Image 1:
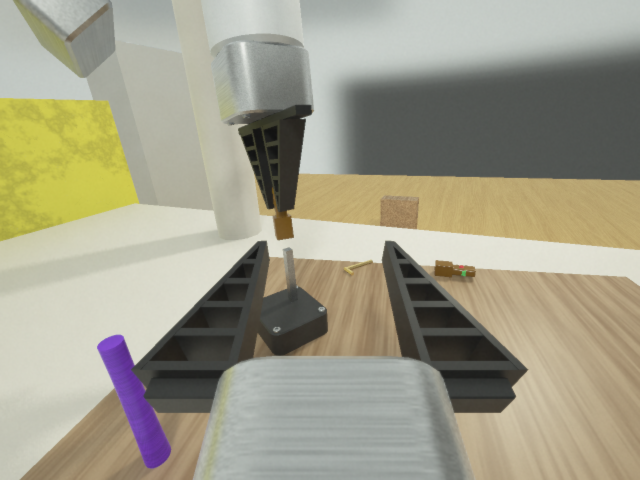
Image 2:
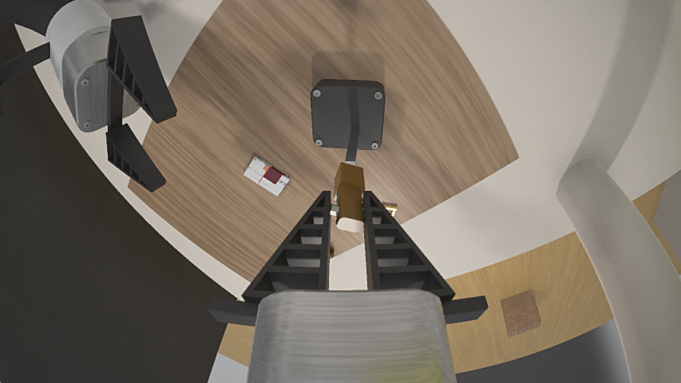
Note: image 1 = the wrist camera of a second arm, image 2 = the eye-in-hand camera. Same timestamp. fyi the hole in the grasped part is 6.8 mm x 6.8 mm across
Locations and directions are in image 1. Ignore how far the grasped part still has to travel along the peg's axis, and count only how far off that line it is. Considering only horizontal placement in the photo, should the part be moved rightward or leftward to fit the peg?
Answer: It should be moved rightward.
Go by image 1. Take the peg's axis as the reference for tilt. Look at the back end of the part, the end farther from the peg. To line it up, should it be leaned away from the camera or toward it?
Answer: Toward it
